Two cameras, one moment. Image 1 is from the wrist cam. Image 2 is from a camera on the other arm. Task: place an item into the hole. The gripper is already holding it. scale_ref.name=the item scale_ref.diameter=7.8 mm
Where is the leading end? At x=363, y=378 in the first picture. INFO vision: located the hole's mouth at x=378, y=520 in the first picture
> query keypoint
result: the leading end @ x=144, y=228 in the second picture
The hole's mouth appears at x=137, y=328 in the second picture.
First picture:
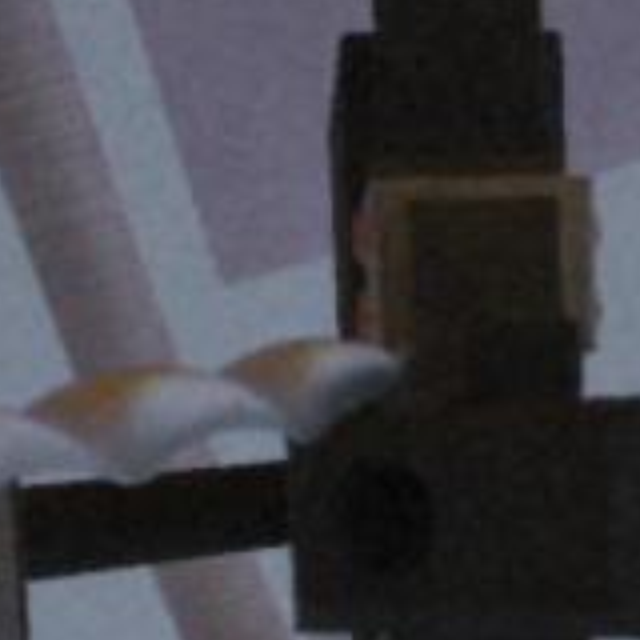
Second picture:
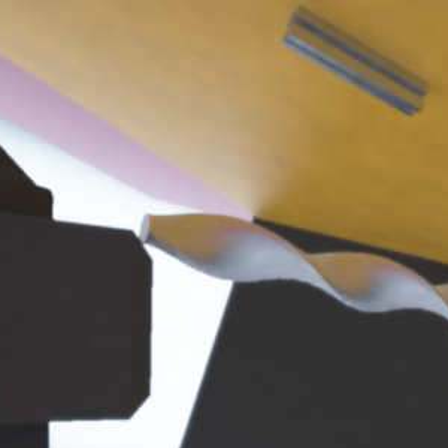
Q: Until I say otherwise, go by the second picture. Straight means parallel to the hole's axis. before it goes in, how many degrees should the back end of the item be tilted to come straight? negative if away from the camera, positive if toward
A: -3°
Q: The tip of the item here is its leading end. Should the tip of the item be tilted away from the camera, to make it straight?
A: No
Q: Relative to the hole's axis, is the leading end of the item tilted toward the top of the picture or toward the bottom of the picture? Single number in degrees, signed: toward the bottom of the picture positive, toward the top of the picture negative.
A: -7
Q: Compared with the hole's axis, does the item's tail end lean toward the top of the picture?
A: no
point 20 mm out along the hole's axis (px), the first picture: x=228, y=534
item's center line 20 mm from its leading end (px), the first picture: x=206, y=410
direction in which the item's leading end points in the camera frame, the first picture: [0.51, -0.27, 0.82]
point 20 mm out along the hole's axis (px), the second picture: x=303, y=336
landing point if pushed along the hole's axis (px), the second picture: x=140, y=227
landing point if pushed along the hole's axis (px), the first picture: x=366, y=378
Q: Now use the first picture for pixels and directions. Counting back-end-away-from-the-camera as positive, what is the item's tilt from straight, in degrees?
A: 2 degrees
